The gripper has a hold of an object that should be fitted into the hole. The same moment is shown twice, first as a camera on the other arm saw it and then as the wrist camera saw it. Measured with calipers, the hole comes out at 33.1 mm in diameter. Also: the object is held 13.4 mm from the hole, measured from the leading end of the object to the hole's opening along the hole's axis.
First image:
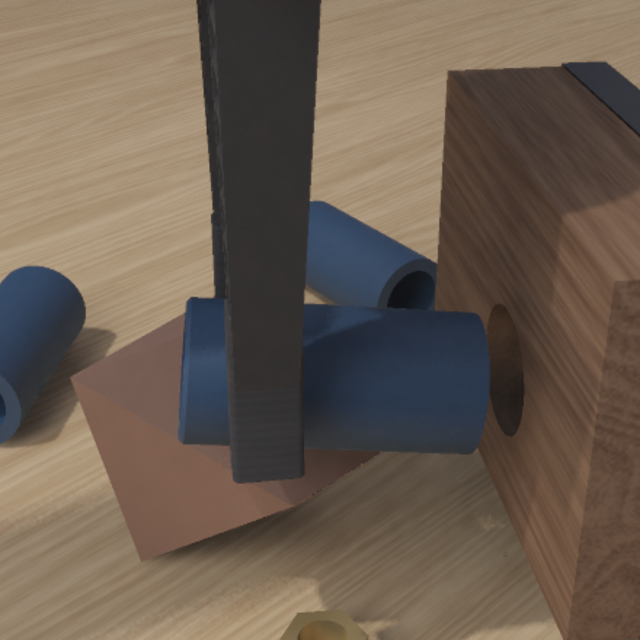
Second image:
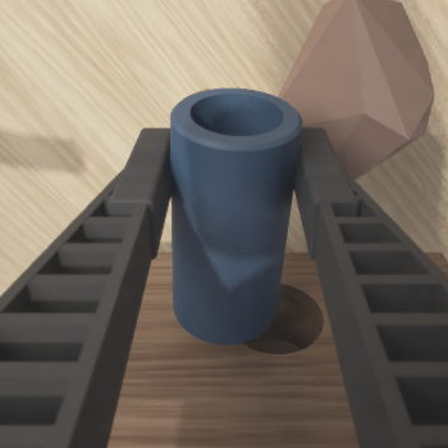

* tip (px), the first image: (469, 383)
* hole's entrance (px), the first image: (503, 369)
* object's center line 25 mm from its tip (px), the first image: (362, 378)
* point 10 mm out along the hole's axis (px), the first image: (464, 372)
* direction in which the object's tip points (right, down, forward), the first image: [0.99, 0.06, 0.15]
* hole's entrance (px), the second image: (274, 315)
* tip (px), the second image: (225, 300)
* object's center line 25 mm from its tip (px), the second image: (228, 239)
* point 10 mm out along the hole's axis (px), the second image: (275, 292)
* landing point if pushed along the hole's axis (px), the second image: (225, 332)
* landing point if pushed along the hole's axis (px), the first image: (526, 378)
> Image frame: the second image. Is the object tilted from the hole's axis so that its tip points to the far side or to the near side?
far side
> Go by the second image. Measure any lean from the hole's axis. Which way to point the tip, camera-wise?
Toward the camera.
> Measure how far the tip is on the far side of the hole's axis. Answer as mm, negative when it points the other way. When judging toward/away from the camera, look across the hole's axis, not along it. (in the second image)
-8
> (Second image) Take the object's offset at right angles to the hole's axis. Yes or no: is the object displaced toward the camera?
Yes
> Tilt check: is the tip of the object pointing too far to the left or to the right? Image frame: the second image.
left
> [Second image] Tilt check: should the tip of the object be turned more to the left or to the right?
right
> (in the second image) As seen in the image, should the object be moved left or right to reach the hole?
Right
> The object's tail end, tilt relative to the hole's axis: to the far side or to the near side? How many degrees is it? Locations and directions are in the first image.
1° to the near side
